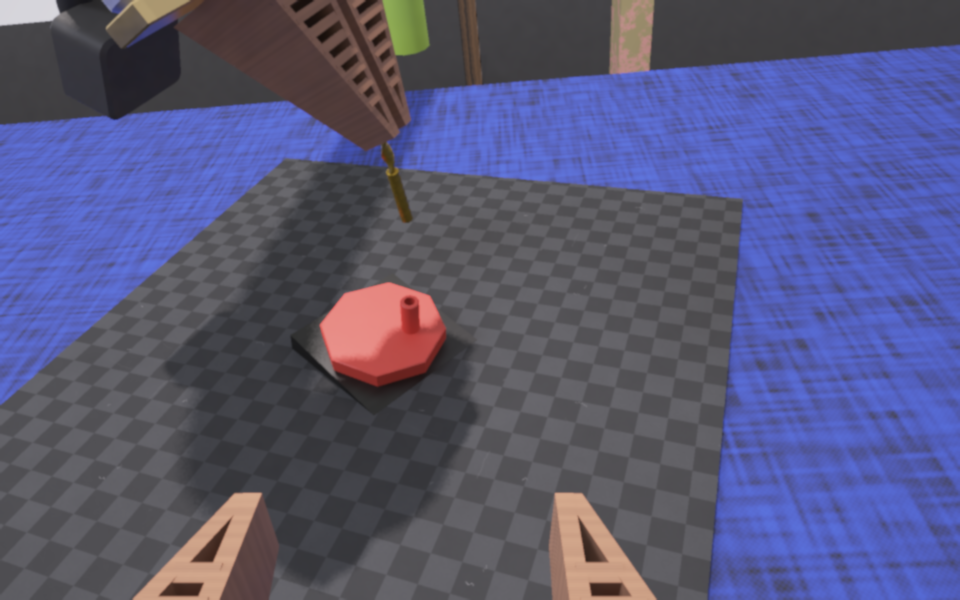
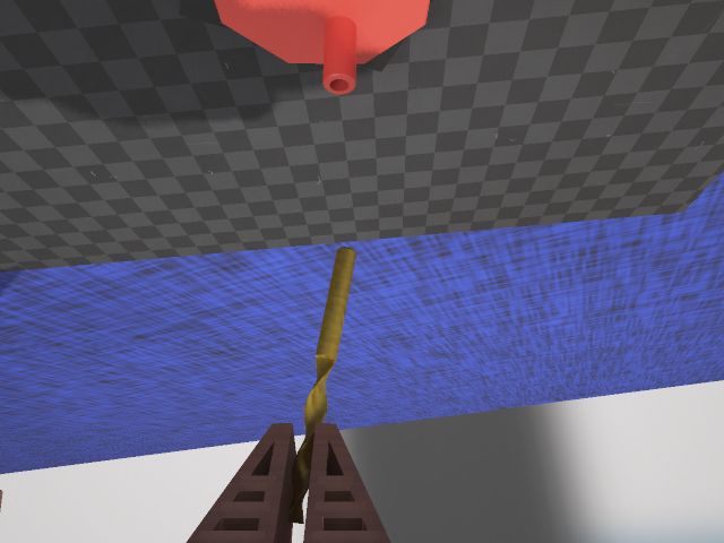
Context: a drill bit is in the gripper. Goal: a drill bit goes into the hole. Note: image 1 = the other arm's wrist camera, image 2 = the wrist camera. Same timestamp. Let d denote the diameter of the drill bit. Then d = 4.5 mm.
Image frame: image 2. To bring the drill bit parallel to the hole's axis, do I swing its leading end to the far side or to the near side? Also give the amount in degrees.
6.4 degrees to the near side
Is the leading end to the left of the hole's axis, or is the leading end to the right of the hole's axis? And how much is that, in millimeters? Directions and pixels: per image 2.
2.2 mm right
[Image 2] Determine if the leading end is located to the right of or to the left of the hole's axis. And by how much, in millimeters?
2.2 mm right
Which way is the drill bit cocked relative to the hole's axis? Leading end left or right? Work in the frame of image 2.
right
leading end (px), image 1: (407,219)
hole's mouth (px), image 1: (409,301)
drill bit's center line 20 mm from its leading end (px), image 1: (395,181)
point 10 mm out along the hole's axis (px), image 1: (408,284)
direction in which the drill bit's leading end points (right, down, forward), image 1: [0.13, 0.61, 0.78]
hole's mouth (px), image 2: (339,85)
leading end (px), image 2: (347,250)
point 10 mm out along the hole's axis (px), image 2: (338,121)
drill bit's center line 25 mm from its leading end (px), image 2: (325,358)
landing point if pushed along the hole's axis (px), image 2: (348,84)
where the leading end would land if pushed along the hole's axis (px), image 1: (411,297)
